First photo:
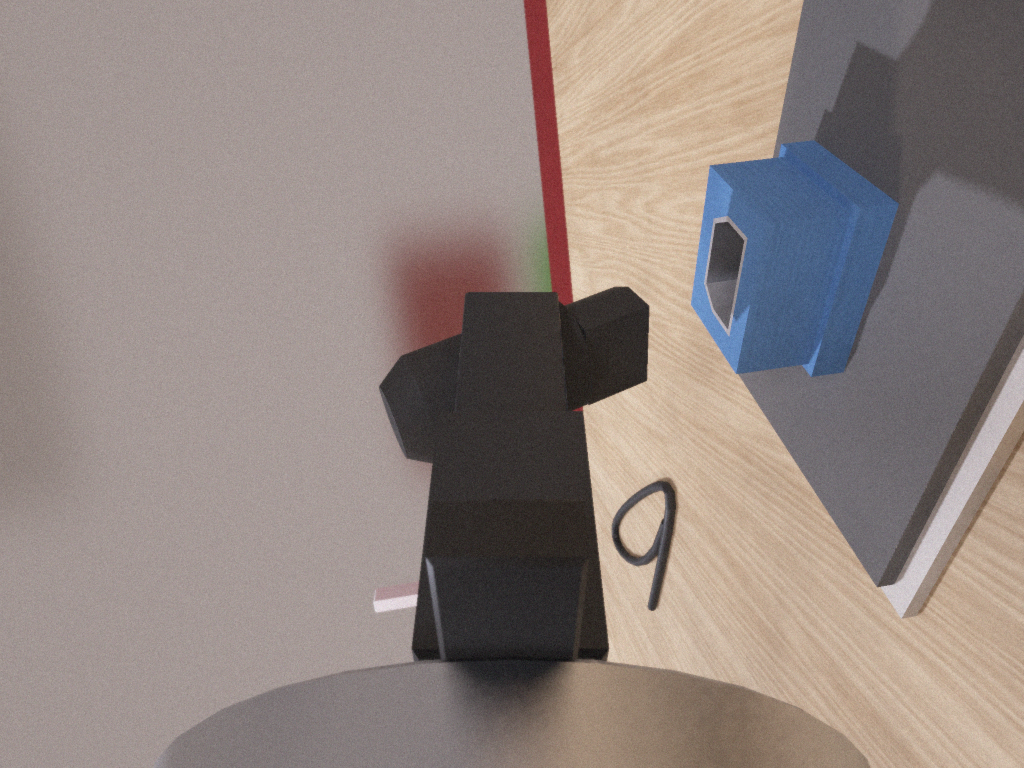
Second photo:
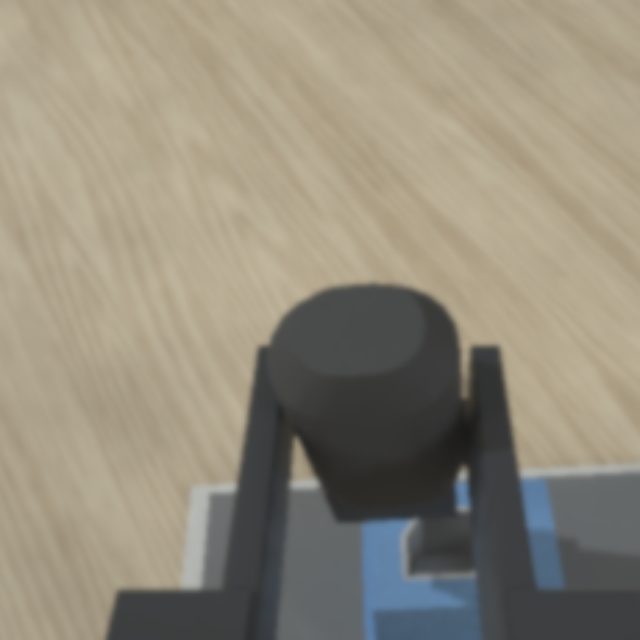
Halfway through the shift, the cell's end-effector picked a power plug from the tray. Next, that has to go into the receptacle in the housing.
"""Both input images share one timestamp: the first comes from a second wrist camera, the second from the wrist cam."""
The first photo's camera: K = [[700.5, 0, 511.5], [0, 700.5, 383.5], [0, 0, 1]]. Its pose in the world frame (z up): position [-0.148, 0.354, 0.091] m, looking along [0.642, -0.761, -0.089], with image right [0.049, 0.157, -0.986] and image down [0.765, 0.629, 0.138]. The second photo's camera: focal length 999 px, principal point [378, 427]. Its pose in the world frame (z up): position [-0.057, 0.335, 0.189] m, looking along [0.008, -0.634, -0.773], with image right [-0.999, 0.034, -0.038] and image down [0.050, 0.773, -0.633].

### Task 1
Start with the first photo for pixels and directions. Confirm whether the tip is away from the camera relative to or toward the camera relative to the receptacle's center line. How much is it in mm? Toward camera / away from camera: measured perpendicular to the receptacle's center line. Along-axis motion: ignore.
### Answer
Away, 7.1 mm
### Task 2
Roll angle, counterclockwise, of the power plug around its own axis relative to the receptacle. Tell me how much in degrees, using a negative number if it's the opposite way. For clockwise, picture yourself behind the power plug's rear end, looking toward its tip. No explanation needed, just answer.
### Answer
-2
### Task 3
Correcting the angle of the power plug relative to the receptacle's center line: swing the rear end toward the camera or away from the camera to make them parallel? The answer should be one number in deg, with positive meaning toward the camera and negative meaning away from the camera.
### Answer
-11
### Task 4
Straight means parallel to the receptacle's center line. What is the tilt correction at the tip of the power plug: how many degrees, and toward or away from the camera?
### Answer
11° toward the camera
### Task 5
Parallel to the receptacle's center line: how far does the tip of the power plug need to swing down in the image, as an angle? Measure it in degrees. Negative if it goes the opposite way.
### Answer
12
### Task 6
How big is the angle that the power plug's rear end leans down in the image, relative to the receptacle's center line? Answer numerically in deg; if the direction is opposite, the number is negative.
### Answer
12
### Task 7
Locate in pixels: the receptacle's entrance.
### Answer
[722, 270]
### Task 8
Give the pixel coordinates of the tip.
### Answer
[632, 328]
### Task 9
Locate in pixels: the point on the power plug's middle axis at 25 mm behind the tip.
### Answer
[529, 368]
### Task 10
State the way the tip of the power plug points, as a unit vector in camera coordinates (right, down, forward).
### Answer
[0.90, -0.36, 0.24]
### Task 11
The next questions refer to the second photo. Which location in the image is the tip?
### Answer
[396, 484]
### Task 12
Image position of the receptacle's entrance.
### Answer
[462, 541]
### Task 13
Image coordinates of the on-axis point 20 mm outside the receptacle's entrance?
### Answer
[466, 477]
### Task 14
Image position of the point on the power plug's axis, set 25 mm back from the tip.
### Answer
[381, 427]
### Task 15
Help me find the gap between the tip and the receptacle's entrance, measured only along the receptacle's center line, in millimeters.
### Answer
18.8 mm
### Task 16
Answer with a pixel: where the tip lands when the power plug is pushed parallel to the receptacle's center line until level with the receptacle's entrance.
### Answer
[398, 543]
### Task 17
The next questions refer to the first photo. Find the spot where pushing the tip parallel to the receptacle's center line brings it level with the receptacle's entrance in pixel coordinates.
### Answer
[714, 317]
